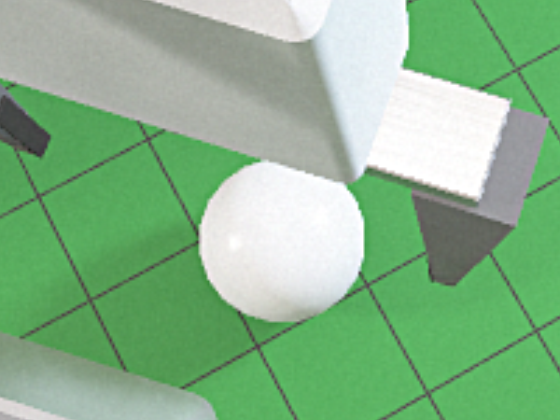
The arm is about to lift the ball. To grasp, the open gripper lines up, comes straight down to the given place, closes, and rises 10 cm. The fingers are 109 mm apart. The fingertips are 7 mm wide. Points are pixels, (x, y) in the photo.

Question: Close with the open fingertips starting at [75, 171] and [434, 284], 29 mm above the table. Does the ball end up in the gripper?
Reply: Yes
